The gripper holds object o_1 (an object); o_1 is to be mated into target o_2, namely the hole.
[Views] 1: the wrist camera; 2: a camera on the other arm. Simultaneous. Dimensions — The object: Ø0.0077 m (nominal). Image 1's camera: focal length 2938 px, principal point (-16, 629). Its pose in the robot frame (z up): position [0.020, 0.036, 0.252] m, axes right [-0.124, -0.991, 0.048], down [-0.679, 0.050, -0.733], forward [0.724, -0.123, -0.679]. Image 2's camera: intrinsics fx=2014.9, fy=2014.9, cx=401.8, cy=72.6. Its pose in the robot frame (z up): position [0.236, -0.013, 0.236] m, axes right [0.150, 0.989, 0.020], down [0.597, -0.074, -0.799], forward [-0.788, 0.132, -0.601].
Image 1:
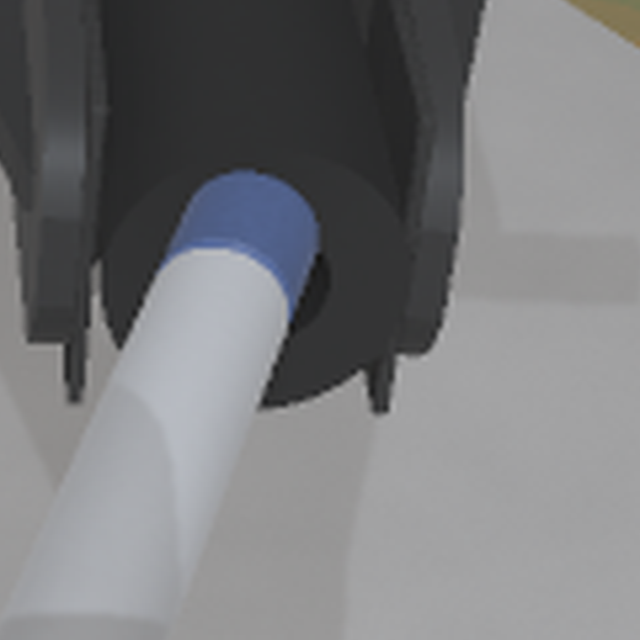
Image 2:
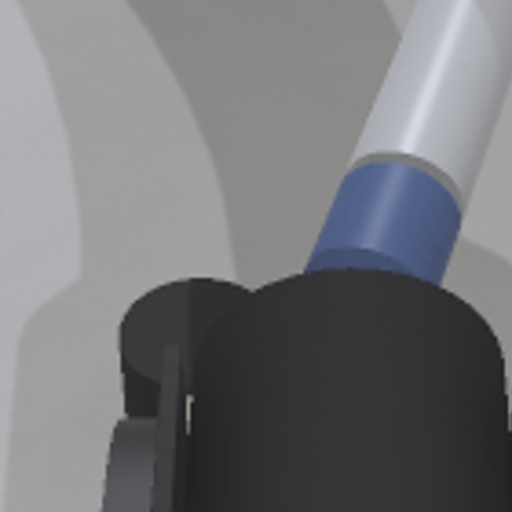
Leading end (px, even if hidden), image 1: (254, 223)
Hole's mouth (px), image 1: (256, 284)
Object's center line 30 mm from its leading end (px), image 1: (127, 529)
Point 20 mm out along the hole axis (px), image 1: (288, 492)
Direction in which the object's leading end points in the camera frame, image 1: [0.28, -0.61, 0.75]
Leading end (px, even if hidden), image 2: (361, 308)
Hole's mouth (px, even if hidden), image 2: (348, 377)
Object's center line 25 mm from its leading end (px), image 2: (463, 42)
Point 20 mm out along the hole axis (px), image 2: (344, 145)
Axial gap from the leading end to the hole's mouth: 1 mm
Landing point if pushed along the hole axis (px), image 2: (361, 321)
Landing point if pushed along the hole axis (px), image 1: (253, 214)
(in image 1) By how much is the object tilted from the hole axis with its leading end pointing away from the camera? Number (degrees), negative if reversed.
4
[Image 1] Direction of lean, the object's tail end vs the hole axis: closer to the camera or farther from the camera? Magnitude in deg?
Closer, 4°
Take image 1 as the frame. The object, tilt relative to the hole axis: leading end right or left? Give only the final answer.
Right
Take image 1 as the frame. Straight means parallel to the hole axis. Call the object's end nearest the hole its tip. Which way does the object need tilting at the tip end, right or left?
Left
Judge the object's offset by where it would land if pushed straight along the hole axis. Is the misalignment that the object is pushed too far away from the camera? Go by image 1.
No
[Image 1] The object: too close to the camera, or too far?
Too close
